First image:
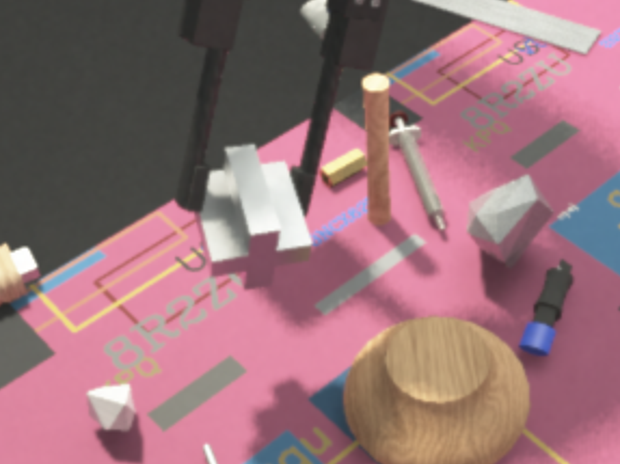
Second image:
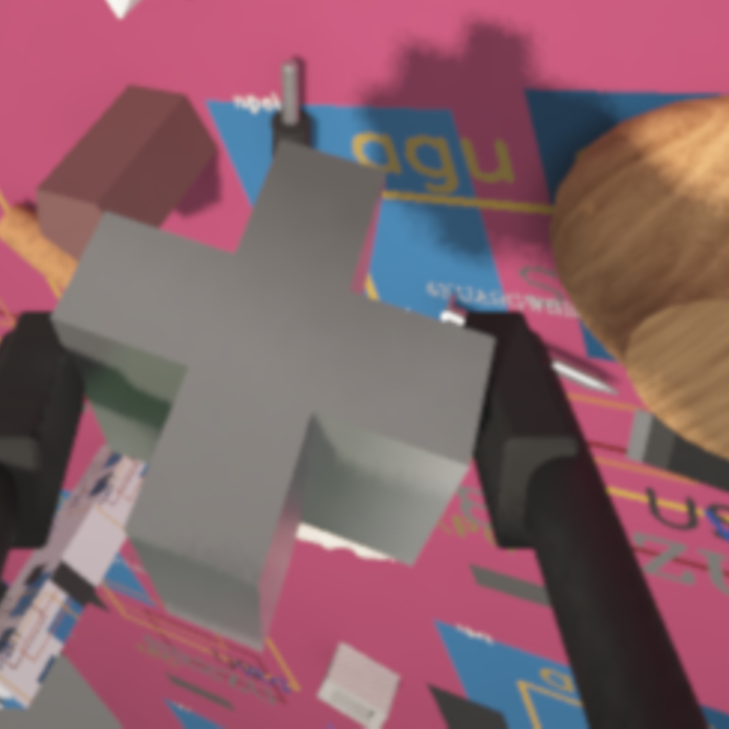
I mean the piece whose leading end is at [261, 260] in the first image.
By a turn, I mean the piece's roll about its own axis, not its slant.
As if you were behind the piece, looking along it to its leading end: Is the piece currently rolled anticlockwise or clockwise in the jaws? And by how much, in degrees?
clockwise, 19°

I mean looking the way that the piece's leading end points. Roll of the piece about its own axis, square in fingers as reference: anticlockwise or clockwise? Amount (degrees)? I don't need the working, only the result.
clockwise, 19°

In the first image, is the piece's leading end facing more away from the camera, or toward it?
toward

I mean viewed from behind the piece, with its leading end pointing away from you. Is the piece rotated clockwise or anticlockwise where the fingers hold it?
clockwise
